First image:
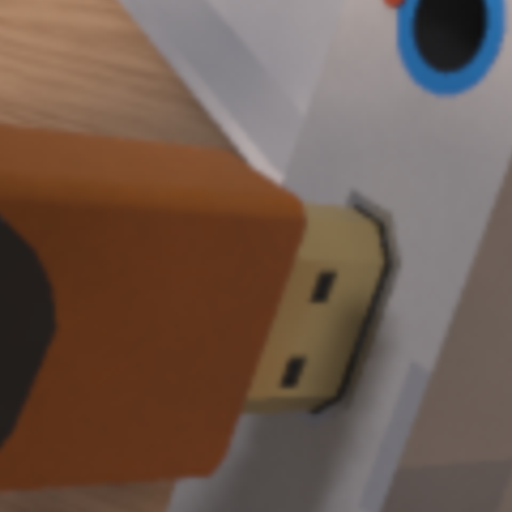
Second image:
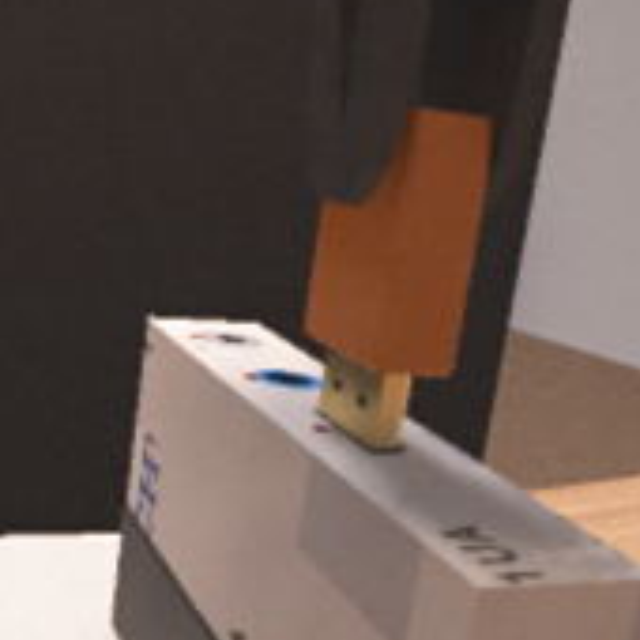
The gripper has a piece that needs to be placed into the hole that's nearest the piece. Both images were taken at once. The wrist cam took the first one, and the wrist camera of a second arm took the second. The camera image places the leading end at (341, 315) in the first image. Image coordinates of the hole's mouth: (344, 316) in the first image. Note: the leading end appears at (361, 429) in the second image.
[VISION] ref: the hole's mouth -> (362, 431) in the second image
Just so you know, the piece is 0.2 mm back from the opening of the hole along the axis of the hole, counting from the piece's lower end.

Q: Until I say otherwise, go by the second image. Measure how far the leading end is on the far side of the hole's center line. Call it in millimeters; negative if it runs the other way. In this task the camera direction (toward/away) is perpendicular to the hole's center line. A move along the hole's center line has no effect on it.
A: -0.1
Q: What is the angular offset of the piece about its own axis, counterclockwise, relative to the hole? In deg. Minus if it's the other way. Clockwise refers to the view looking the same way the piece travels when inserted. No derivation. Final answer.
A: 0.0
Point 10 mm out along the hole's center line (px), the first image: (210, 314)
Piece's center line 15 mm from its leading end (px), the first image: (130, 311)
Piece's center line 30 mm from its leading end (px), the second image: (404, 165)
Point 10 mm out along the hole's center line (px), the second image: (375, 346)
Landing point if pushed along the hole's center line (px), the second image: (360, 430)
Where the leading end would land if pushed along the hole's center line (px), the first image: (342, 315)
